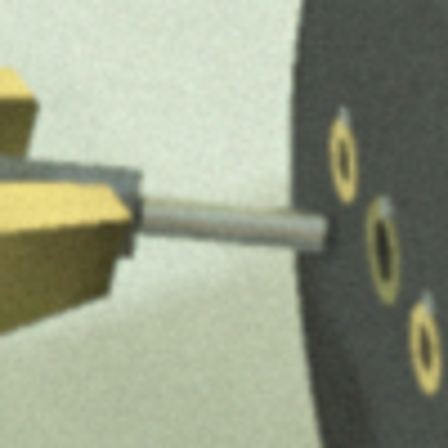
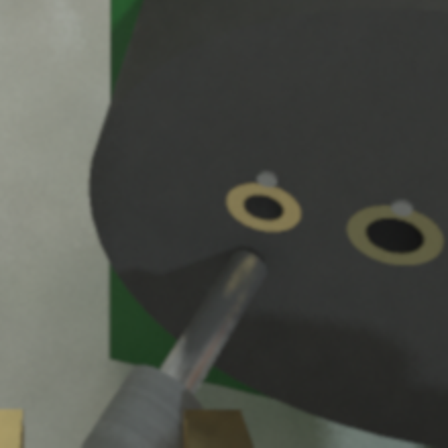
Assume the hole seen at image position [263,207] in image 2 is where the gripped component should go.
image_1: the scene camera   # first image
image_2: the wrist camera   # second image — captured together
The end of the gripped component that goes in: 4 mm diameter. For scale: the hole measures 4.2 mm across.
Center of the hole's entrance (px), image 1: (344, 160)
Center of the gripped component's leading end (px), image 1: (330, 231)
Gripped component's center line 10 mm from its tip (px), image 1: (223, 222)
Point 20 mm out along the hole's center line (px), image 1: (129, 183)
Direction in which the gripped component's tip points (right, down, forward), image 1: [0.99, 0.09, -0.06]
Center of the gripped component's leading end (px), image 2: (252, 260)
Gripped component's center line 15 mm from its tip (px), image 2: (182, 373)
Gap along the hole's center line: 0.6 mm
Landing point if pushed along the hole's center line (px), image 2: (253, 255)
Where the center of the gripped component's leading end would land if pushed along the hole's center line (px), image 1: (336, 231)
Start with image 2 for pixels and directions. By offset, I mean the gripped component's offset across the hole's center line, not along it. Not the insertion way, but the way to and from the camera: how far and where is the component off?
8.6 mm too far from the camera
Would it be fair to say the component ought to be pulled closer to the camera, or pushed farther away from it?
pulled
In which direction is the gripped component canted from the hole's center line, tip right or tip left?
Right
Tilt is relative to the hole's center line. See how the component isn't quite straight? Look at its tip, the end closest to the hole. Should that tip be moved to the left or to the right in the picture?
Left
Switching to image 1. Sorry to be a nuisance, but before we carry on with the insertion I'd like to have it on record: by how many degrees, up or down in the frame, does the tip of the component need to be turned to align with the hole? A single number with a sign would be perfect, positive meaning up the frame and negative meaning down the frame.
+11°
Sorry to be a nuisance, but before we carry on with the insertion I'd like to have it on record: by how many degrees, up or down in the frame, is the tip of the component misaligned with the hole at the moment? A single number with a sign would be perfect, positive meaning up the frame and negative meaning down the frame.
-11°
